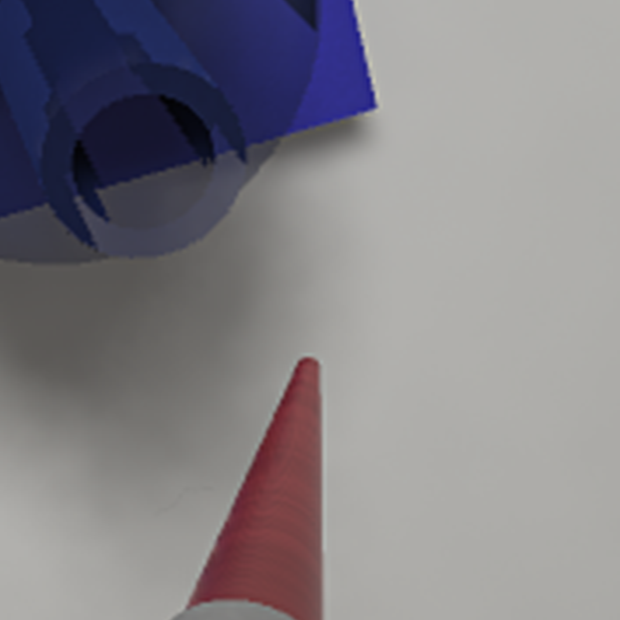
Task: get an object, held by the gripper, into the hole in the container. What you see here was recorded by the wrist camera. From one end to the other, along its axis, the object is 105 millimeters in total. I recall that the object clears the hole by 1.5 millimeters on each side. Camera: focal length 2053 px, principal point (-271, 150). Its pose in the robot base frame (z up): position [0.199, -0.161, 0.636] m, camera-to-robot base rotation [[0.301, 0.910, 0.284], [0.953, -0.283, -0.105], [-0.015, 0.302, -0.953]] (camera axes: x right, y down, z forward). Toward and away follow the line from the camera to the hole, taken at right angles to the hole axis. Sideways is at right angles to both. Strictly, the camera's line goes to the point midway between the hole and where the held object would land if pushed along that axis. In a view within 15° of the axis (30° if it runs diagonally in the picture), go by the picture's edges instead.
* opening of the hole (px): (143, 162)
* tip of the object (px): (308, 367)
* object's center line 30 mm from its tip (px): (260, 594)
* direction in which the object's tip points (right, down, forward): [0.34, -0.33, 0.88]
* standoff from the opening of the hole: 22.7 mm
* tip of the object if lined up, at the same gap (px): (202, 264)
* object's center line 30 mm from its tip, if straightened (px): (446, 586)
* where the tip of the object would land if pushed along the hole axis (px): (236, 253)
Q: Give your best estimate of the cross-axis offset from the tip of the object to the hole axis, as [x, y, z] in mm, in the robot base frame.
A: [-9.6, -5.2, 0.0]
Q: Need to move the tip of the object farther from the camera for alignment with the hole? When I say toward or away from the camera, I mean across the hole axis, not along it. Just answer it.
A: no
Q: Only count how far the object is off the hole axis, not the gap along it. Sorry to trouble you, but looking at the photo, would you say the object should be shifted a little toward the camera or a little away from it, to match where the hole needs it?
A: toward
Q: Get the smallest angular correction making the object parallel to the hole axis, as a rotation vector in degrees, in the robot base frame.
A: [-19, 3, 0]
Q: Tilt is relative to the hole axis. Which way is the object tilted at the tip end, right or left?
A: Right
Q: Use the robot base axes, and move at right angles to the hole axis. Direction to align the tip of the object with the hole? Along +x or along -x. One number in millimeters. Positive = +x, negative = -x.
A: -9.6
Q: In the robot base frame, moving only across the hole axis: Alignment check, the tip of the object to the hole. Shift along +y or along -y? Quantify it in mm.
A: -y, 5.2 mm
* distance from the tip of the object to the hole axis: 10.9 mm
